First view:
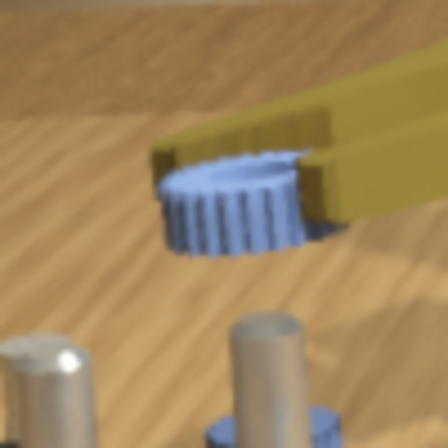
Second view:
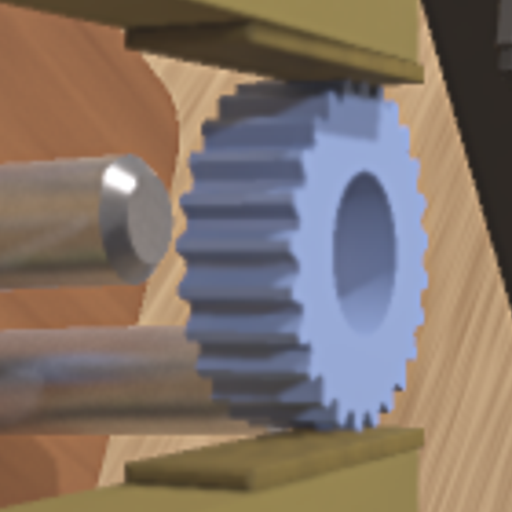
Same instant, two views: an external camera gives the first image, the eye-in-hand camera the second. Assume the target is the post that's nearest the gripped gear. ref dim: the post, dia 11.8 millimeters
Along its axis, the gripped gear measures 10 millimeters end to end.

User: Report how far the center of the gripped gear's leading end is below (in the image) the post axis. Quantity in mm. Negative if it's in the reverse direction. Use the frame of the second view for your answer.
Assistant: +3.6
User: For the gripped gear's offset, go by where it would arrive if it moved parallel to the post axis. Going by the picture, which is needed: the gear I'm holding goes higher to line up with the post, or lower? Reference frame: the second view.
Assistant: higher
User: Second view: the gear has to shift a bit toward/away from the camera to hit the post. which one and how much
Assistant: away, 3.3 mm
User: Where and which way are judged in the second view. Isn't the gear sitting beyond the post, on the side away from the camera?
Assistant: No
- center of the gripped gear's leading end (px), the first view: (259, 233)
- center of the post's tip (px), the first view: (264, 317)
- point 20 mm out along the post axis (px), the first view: (255, 193)
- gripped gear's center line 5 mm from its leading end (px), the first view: (256, 202)
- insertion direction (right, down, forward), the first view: [0.06, 0.99, 0.08]
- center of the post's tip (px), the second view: (150, 218)
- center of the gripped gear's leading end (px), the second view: (258, 253)
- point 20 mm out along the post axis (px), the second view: (353, 206)
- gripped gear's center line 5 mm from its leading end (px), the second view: (311, 253)
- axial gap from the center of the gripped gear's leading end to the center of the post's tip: 12.3 mm
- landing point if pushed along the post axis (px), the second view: (134, 259)
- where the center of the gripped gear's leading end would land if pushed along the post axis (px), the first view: (265, 309)
